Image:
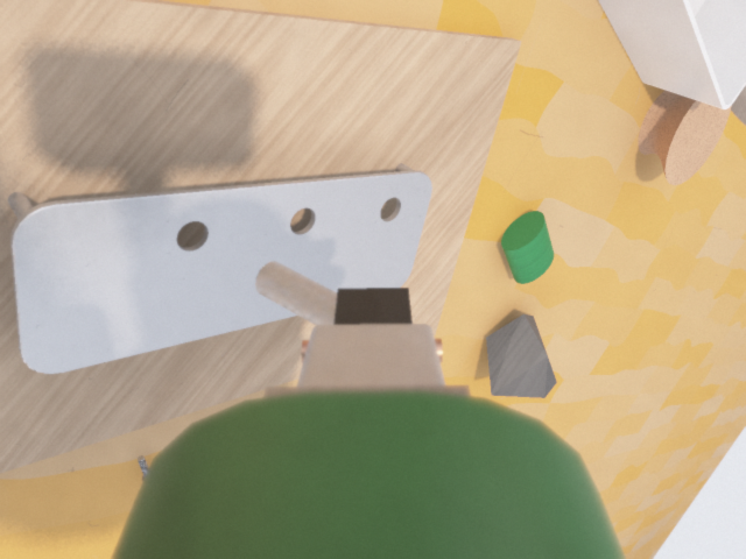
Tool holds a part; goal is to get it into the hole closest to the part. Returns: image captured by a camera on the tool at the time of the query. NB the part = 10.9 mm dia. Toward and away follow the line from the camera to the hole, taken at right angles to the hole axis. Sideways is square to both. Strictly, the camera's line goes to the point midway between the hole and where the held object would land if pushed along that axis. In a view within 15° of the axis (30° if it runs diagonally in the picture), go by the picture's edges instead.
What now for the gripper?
Swing the part's rear end 12.5° toward the bottom of the picture and 7.6° toward the viewer, pivoting on its leading end. Shift the part 7.2 mm toward the bottom of the picture and 1.1 mm toward the viewer. Then slide it straight in.
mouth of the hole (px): [192, 236]
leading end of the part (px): [265, 276]
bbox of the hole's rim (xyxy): [176, 221, 208, 251]
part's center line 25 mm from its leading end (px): [329, 310]
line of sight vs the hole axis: 37.0°
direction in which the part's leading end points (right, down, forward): [-0.79, -0.38, 0.48]
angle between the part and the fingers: 52.9°
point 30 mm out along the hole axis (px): [235, 280]
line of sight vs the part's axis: 52.9°
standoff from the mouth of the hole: 36.7 mm
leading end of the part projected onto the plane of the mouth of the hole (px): [210, 223]
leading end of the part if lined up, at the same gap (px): [246, 291]
